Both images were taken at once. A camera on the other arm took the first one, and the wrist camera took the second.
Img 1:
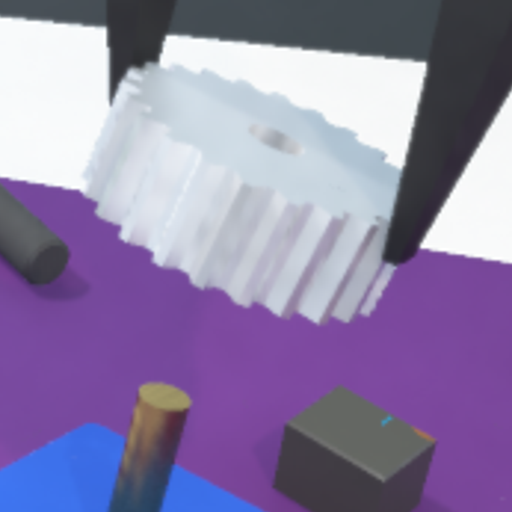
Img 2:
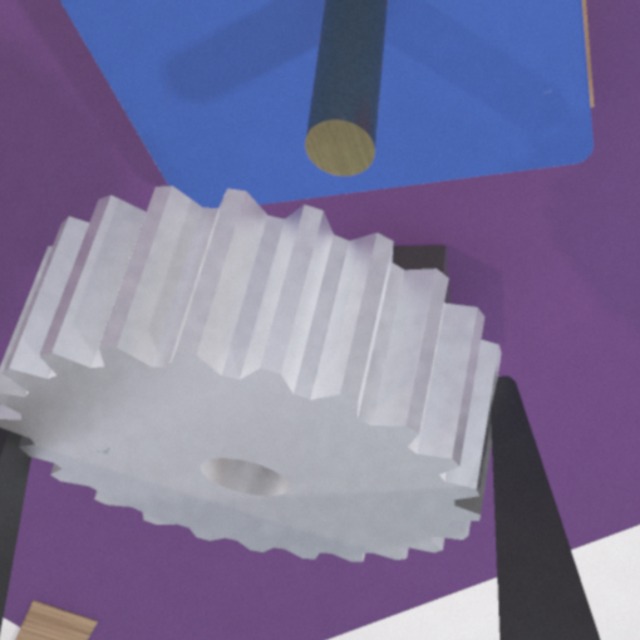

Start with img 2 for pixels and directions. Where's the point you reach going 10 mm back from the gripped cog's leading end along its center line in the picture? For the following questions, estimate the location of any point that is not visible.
(260, 422)

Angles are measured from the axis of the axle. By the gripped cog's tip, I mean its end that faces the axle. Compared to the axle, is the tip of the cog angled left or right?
Right.

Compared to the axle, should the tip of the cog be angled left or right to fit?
Left.

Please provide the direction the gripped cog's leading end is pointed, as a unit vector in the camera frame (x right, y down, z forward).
[0.14, -0.91, 0.40]

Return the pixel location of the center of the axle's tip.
(340, 149)

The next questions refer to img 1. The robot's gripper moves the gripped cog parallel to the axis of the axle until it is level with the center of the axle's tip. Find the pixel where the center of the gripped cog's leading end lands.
(182, 408)

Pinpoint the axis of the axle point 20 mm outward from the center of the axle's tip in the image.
(193, 288)

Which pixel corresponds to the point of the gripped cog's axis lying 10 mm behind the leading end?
(257, 177)

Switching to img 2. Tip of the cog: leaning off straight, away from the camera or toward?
Toward

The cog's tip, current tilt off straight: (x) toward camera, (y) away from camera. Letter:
x

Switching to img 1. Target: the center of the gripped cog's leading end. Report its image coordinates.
(229, 234)

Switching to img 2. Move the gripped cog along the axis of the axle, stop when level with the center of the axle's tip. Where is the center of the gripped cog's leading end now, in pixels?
(308, 148)

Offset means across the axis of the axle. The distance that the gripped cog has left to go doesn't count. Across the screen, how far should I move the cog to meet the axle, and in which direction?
3.9 mm to the right

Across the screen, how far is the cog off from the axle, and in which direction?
3.9 mm to the left

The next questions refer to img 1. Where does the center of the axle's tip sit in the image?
(164, 396)

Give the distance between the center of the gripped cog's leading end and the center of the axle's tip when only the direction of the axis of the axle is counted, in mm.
31.2

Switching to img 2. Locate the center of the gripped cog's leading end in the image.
(281, 342)

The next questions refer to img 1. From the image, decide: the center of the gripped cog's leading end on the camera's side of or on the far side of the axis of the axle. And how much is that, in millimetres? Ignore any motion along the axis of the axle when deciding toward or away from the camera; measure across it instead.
2.4 mm to the camera's side

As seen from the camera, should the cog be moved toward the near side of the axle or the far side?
far
